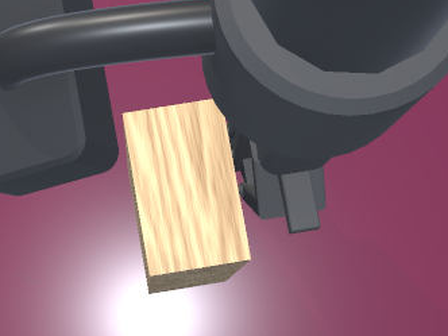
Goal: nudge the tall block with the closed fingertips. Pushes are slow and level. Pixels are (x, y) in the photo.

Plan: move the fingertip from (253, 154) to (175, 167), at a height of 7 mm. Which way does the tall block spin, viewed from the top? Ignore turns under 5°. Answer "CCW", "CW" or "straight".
CCW
